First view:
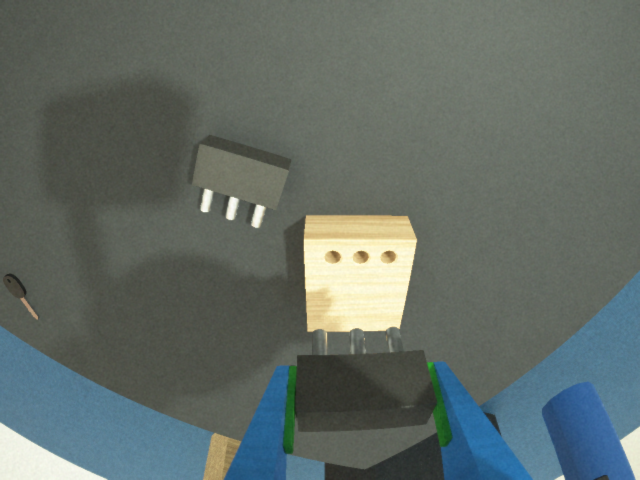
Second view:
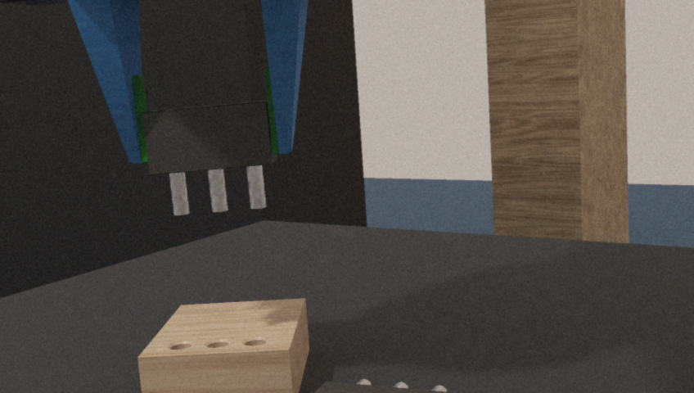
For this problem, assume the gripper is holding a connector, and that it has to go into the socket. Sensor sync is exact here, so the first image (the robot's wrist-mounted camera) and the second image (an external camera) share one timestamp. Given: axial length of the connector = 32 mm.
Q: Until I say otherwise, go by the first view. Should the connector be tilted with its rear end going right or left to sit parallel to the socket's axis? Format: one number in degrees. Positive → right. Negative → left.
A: -1
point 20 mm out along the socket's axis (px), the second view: (211, 282)

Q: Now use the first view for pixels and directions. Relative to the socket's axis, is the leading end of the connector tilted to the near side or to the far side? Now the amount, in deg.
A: near side, 1°

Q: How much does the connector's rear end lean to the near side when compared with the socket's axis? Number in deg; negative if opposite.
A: -1
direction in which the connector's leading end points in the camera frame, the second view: [0.09, 0.99, 0.14]
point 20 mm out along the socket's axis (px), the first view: (365, 289)

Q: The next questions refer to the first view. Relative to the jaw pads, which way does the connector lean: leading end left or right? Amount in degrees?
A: left, 1°
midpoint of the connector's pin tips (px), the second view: (220, 210)
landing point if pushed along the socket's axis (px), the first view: (349, 255)
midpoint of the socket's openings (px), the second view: (217, 343)

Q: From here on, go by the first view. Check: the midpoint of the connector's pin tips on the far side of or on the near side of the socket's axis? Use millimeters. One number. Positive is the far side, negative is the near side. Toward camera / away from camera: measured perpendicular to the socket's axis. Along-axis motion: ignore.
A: -2

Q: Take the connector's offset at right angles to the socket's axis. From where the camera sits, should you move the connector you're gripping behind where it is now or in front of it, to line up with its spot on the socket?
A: Behind
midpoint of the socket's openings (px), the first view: (360, 258)
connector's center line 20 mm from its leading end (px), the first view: (361, 383)
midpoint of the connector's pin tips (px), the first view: (356, 332)
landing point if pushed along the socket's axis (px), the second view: (232, 344)
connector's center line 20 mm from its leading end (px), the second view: (212, 146)

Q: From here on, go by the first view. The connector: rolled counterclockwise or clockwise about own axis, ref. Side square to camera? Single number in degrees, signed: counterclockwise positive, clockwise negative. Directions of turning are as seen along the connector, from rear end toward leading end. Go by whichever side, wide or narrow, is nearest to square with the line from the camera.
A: -8
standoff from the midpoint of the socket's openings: 43 mm
